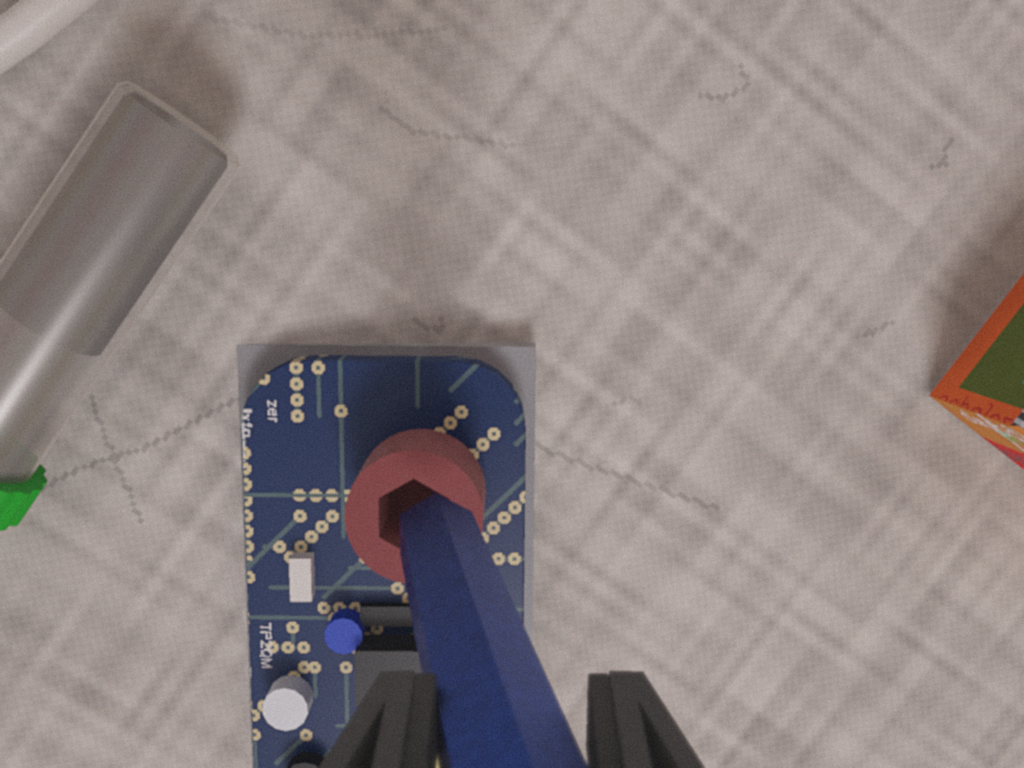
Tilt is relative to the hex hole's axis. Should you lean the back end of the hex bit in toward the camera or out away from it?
away
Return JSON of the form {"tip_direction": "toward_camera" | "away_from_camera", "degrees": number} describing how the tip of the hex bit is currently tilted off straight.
{"tip_direction": "away_from_camera", "degrees": 3}
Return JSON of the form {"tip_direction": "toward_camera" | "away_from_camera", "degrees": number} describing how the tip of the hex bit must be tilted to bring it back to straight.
{"tip_direction": "toward_camera", "degrees": 3}
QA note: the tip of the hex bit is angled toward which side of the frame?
Left
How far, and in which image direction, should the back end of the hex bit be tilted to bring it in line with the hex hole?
9° to the left
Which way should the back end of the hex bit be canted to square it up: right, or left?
It should be canted left.
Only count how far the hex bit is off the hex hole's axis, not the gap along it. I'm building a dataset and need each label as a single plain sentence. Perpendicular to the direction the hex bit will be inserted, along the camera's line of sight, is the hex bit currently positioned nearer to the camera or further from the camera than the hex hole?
It is positioned nearer to the camera.
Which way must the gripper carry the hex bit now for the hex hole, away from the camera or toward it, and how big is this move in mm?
Away from the camera, 3.0 mm.
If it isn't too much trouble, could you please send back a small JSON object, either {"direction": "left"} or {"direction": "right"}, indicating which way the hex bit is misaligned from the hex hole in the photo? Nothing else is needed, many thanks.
{"direction": "right"}
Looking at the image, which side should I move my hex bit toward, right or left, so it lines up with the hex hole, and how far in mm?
Left, 2.9 mm
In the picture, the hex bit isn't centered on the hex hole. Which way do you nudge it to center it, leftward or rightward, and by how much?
Leftward, 2.9 mm
